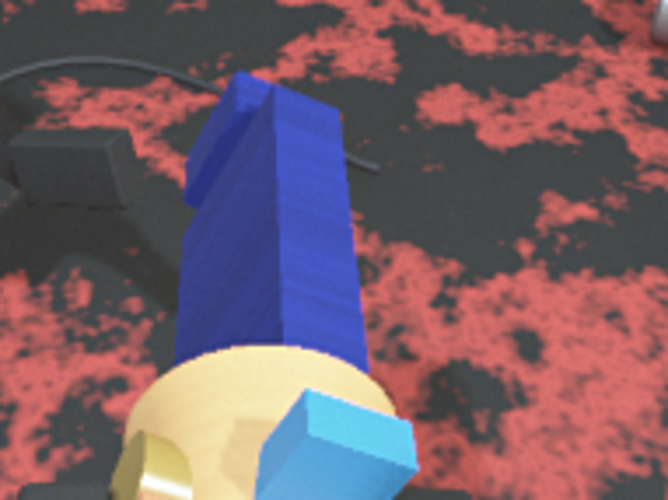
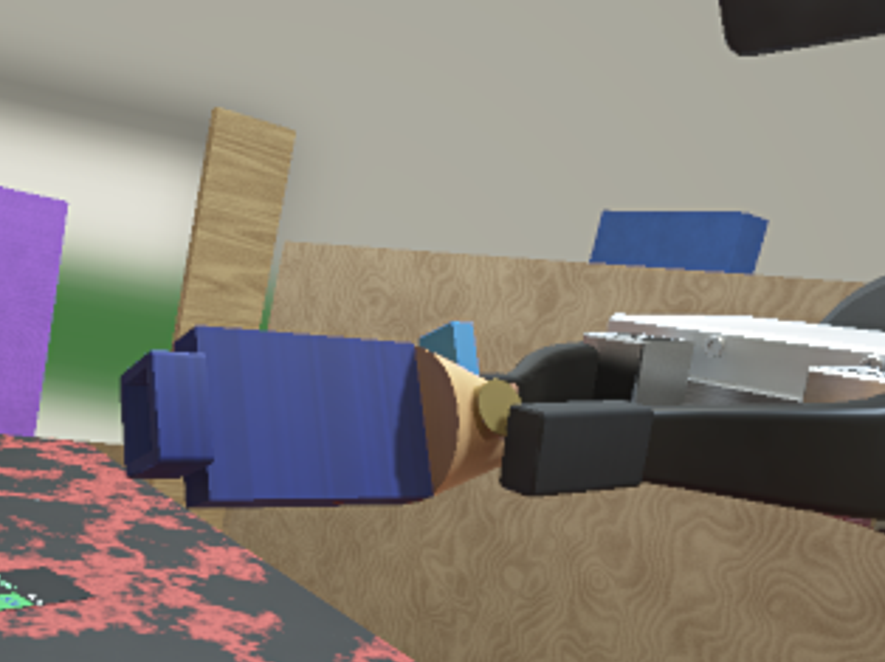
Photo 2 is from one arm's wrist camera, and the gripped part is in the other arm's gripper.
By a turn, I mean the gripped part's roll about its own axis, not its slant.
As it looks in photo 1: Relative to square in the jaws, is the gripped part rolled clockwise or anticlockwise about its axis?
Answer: Clockwise
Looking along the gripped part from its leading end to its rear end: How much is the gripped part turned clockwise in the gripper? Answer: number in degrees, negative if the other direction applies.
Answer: -25.6
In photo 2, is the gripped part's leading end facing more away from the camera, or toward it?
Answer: Toward
